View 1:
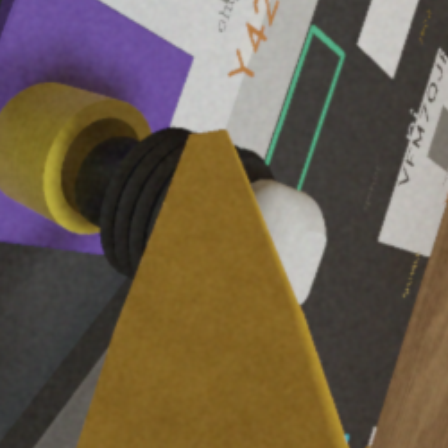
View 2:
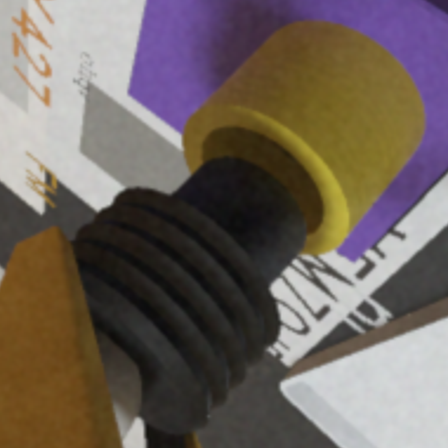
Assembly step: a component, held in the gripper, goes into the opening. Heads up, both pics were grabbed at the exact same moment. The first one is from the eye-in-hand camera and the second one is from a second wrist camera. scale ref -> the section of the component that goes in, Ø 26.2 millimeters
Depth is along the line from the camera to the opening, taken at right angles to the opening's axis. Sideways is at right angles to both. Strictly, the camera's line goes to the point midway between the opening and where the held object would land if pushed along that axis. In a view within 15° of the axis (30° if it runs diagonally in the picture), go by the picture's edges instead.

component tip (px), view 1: (110, 179)
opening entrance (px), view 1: (103, 167)
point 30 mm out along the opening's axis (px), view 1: (177, 197)
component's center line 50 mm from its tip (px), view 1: (252, 244)
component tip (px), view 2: (252, 206)
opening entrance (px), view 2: (259, 183)
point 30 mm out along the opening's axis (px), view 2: (170, 281)
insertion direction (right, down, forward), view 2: [0.66, -0.64, 0.38]
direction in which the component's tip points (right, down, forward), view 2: [0.68, -0.62, 0.40]
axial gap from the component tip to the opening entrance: 6.7 mm
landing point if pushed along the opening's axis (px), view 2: (271, 185)
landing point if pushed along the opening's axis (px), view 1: (95, 173)
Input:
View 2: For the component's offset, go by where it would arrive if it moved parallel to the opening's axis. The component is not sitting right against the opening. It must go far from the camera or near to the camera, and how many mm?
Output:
Far from the camera, by 2.5 mm.
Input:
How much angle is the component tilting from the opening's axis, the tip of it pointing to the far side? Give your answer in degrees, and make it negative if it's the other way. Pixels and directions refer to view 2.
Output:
1.2
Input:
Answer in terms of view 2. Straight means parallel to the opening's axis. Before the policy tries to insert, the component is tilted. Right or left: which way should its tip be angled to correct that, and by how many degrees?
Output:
Left, 1.6 degrees
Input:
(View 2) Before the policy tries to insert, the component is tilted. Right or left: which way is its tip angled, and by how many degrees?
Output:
Right, 1.6 degrees
